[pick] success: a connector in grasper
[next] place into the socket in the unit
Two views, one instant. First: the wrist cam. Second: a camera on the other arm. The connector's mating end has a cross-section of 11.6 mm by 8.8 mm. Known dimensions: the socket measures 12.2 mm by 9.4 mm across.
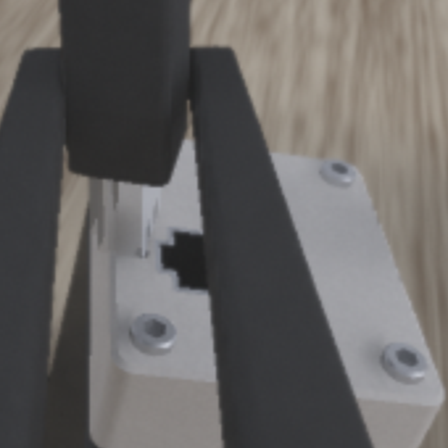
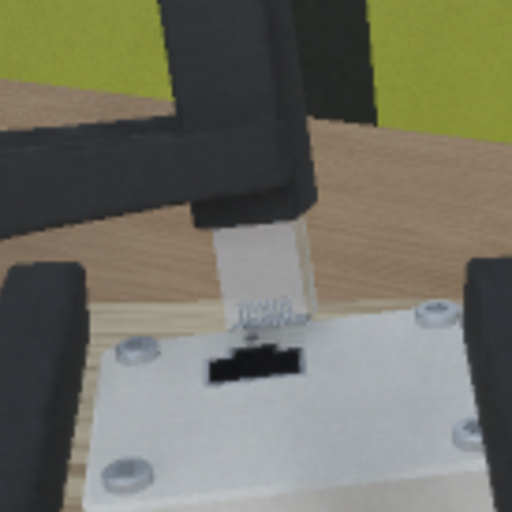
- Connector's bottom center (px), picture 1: (130, 229)
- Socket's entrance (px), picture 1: (198, 261)
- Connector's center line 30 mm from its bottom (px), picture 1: (128, 59)
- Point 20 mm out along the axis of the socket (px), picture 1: (232, 153)
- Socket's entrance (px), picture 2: (254, 367)
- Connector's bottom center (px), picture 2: (273, 321)
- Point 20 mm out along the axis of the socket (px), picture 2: (236, 229)
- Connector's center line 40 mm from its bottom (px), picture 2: (230, 36)
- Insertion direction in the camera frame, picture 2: [0.11, 0.91, 0.39]
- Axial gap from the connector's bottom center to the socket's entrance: 1.6 mm
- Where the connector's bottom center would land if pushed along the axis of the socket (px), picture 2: (274, 331)
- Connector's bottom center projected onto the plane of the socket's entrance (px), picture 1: (128, 237)

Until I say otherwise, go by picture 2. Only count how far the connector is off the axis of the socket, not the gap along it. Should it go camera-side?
Yes.

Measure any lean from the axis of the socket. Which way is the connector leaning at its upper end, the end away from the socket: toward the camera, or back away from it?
Back away from it

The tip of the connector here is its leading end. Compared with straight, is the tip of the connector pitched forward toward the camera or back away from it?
The tip is pitched forward toward the camera.

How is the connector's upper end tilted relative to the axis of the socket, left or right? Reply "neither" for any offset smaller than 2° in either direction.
neither

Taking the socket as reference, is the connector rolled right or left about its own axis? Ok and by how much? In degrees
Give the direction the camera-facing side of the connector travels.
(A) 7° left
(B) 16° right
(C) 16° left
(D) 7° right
C

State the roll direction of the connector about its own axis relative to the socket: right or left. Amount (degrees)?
Left, 16°
